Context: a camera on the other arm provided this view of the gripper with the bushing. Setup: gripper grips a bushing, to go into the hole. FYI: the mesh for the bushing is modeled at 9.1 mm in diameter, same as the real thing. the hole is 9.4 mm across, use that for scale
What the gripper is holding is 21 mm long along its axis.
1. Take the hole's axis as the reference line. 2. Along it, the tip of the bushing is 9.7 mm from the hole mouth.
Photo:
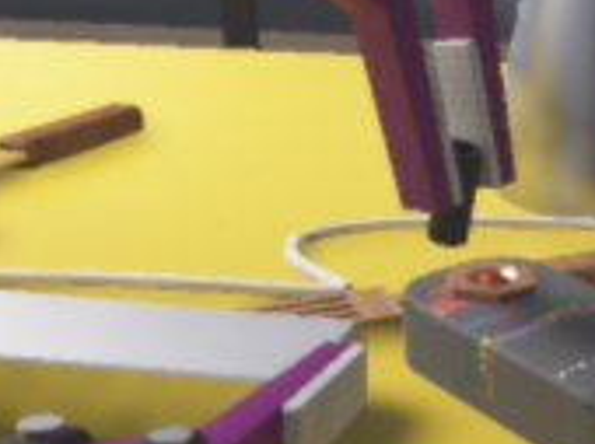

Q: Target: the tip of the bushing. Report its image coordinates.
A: x=447, y=237

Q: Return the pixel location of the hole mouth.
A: x=491, y=276

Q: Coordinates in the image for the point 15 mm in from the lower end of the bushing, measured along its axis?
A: x=457, y=175

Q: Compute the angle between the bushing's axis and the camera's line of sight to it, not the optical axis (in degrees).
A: 60

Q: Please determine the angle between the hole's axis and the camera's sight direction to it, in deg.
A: 68

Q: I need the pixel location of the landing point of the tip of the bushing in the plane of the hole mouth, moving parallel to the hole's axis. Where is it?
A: x=448, y=278

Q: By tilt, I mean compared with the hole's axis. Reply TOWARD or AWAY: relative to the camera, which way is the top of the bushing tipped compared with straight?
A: TOWARD

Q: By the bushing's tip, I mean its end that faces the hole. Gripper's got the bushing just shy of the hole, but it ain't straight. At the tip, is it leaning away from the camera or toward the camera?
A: Away

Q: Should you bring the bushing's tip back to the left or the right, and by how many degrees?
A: The right, 10°

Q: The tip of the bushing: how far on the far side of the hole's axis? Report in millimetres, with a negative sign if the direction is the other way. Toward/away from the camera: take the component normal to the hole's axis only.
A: -1.1

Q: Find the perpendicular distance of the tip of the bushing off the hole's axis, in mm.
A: 9.4
